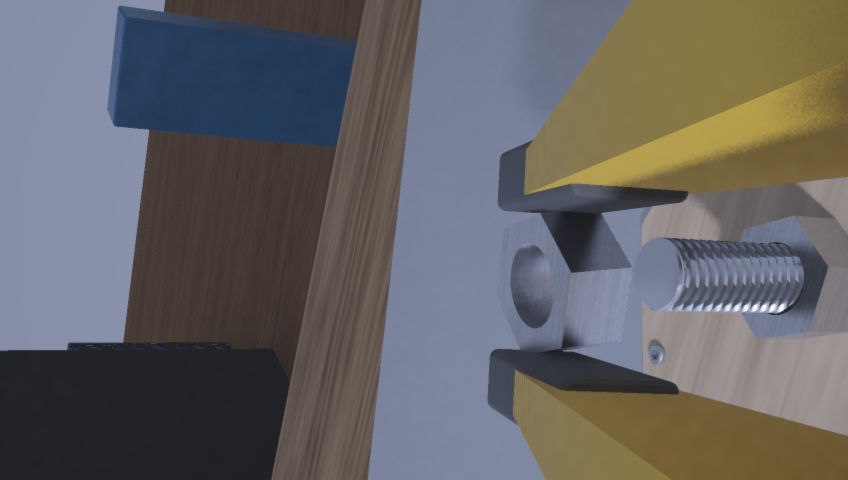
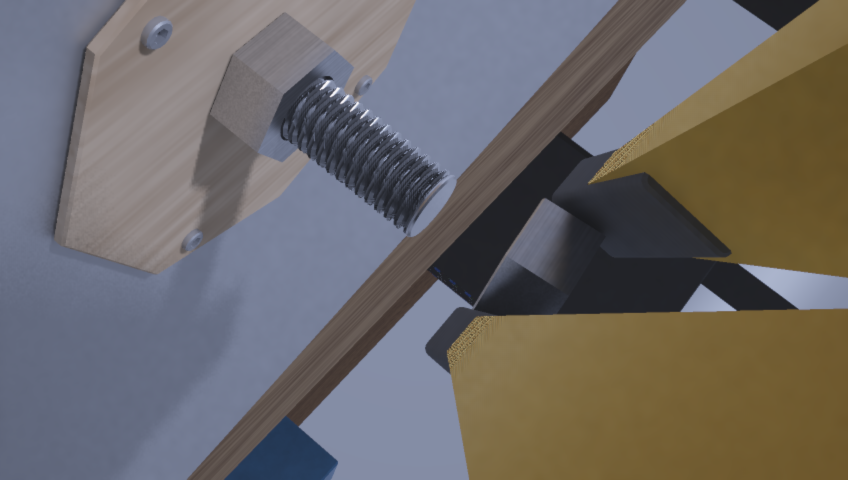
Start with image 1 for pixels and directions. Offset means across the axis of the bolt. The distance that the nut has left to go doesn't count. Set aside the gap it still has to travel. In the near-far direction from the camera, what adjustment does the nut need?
Move it farther from the camera.
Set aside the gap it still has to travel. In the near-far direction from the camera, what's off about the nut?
It's too near the camera.
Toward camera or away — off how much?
1 mm toward the camera.
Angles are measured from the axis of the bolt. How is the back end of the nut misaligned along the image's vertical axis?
Tilted down
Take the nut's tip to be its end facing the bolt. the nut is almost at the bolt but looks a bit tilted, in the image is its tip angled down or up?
its tip is angled up.
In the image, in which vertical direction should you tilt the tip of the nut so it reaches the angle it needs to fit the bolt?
Down
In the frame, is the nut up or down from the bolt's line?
It's down from the line in the frame.
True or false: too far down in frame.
True
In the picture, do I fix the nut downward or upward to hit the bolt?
Fix it upward in the picture.
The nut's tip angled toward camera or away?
toward
